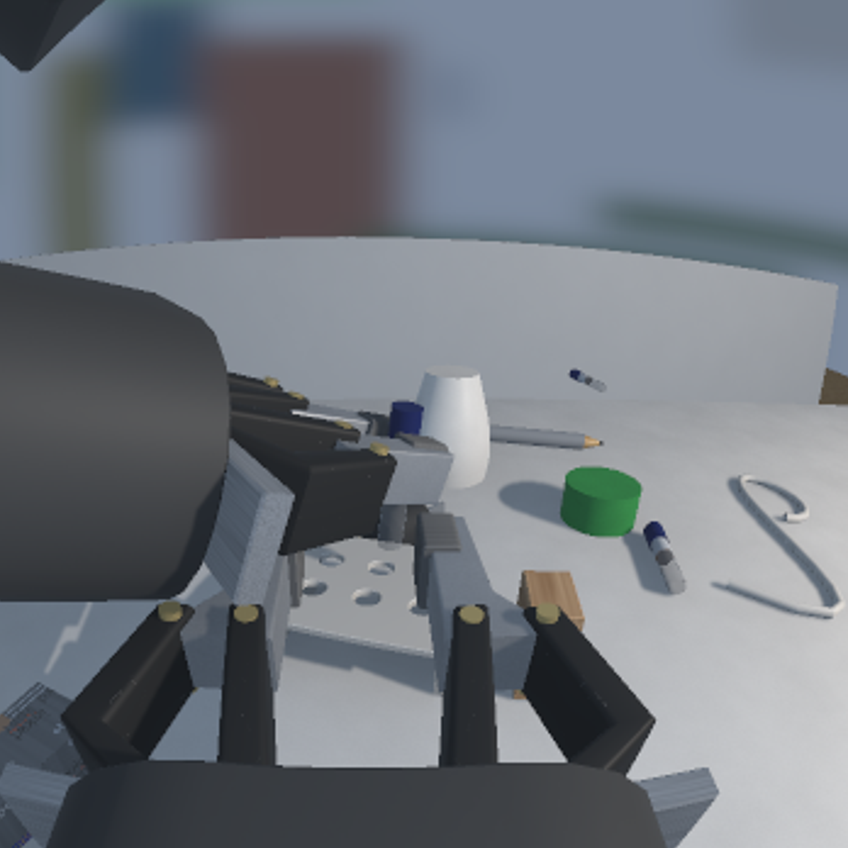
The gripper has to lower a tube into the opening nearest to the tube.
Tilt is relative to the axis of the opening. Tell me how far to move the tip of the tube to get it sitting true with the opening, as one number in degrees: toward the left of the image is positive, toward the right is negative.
-5°
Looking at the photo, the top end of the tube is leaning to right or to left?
right
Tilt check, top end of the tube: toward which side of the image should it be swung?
Left
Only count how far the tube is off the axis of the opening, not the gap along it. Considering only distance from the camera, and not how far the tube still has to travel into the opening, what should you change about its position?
Move it farther from the camera
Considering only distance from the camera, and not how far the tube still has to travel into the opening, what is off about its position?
It is too close to the camera
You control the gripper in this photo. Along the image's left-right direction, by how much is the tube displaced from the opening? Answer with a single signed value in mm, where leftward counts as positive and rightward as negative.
-2 mm
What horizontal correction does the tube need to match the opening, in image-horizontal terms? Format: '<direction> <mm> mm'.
left 2 mm
